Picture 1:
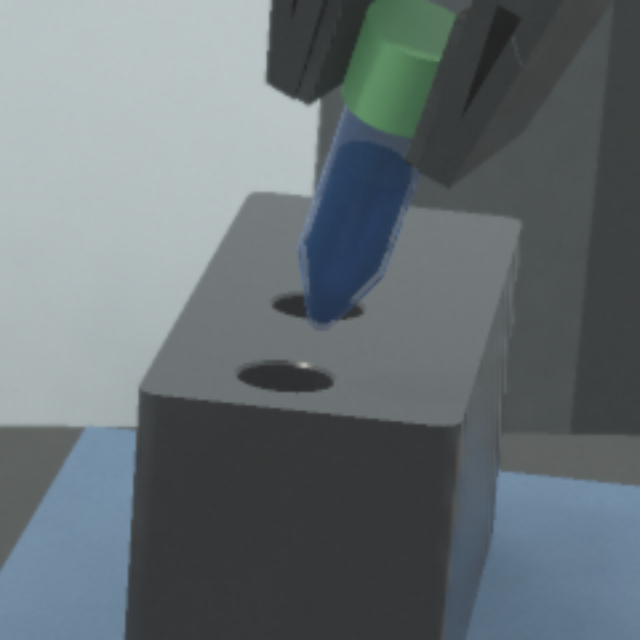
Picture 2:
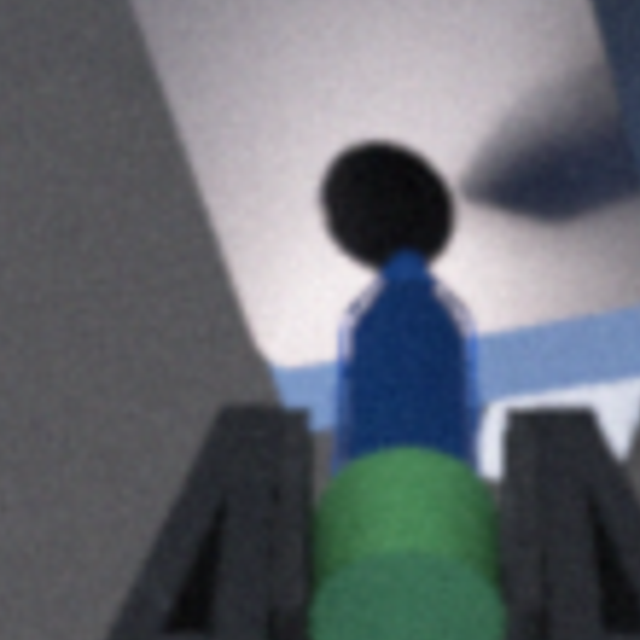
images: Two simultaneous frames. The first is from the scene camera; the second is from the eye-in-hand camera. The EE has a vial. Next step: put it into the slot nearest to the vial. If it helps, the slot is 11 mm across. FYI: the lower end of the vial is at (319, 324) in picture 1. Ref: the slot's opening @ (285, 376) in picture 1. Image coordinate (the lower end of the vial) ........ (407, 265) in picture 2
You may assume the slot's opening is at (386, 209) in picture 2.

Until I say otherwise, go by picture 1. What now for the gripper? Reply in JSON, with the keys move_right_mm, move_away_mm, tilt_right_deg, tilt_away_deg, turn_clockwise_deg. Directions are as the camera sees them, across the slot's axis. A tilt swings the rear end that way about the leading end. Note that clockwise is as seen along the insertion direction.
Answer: {"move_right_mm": -3.3, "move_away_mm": 2.9, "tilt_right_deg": -12, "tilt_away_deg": 17, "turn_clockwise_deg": 0}
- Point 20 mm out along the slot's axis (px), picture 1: (298, 207)
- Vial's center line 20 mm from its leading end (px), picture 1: (368, 180)
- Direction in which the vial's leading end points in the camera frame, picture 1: [-0.28, 0.74, 0.61]
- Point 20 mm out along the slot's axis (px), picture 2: (295, 309)
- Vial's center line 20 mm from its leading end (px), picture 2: (407, 426)
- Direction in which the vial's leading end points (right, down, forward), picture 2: [0.00, -0.61, 0.79]
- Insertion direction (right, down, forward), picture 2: [0.32, -0.44, 0.84]
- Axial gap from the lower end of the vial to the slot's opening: 7.4 mm
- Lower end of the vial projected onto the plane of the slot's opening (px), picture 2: (436, 230)
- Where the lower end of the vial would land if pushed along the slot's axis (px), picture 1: (314, 386)

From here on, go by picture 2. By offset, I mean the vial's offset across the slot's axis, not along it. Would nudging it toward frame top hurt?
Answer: No

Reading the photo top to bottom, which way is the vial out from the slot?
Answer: Toward the bottom
